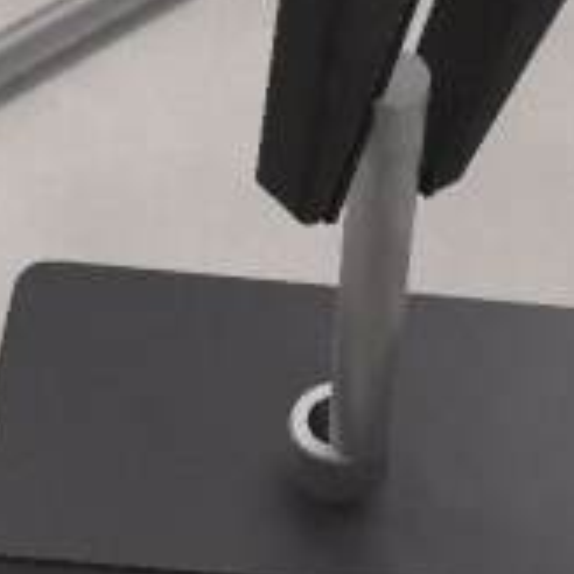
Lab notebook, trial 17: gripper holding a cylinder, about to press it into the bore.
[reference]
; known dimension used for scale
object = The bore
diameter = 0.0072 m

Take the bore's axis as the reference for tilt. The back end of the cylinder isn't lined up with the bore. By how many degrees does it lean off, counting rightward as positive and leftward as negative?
+3.2°
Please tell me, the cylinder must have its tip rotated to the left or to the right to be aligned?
To the right.
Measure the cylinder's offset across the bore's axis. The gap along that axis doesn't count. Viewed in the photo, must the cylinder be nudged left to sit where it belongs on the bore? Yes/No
Yes
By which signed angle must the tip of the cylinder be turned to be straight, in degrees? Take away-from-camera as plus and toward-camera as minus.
-5.3°
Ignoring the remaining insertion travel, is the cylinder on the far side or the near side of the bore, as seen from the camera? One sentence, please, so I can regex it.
It is on the near side.
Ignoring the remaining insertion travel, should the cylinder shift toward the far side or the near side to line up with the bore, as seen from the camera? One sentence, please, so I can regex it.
It should shift toward the far side.
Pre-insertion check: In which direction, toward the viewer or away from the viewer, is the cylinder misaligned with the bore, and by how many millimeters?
Toward the viewer, 2.3 mm
